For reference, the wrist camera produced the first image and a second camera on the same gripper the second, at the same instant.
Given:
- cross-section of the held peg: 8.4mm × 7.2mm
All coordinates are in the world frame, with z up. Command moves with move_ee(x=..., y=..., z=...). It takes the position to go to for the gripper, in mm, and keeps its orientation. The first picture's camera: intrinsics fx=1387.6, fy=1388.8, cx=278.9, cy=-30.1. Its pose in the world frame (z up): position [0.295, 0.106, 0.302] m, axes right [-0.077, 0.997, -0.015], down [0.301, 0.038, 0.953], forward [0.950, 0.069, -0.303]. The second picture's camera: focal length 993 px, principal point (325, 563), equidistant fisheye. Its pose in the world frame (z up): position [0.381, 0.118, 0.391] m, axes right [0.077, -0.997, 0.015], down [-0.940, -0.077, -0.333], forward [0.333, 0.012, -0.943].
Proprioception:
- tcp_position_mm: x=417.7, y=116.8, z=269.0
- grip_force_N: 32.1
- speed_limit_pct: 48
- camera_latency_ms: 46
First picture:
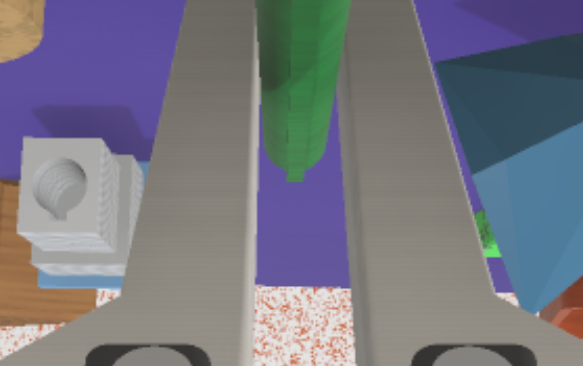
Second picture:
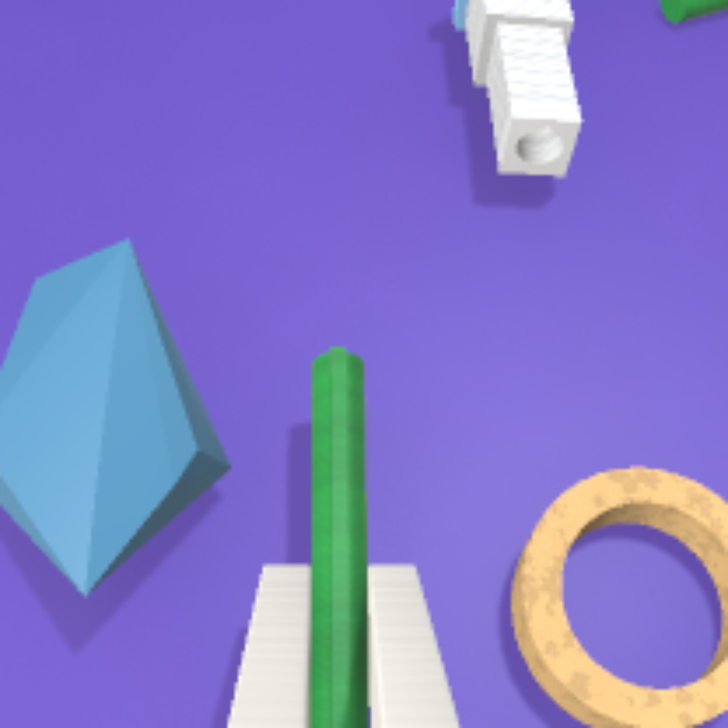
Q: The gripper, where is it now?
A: x=417.7, y=116.8, z=269.0
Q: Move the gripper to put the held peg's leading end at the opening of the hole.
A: move_ee(x=464.8, y=86.5, z=267.6)
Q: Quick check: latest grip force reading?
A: 32.1 N
